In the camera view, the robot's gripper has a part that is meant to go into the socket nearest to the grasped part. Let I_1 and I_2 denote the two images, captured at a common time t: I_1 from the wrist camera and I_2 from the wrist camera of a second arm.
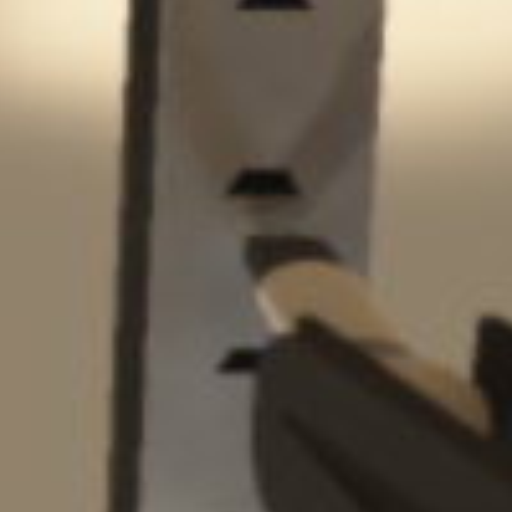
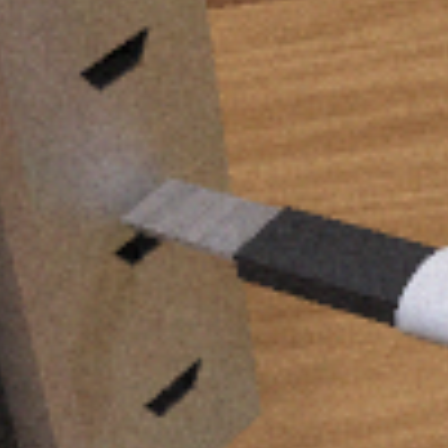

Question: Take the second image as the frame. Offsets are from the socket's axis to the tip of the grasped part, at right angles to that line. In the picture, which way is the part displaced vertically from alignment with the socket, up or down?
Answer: Up
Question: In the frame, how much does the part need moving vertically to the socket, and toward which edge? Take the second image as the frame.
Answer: 3 mm, toward the bottom edge
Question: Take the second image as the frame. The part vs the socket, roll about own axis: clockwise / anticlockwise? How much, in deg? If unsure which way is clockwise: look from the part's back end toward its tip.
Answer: 1 degree clockwise
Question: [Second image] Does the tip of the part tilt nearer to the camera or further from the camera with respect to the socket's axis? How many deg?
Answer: 5 degrees further
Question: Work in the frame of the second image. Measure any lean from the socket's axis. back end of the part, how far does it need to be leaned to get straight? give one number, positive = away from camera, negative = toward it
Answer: +5°
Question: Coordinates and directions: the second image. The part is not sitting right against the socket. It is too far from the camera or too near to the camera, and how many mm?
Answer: Too near to the camera, by 4 mm.
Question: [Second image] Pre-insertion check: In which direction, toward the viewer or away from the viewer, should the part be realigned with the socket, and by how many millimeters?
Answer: Away from the viewer, 4 mm
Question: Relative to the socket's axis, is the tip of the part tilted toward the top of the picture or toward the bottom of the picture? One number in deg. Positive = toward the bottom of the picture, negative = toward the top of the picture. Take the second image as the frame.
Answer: 8
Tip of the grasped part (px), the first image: [263, 220]
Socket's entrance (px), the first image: [263, 182]
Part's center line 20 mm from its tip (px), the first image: [287, 256]
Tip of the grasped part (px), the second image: [147, 208]
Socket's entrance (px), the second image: [148, 240]
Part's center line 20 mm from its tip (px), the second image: [291, 250]
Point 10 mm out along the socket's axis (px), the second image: [215, 275]
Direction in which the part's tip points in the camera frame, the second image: [-0.79, -0.24, 0.56]
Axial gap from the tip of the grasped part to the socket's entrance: 1 mm
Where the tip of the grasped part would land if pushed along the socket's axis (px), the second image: [141, 205]
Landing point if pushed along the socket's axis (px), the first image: [262, 220]
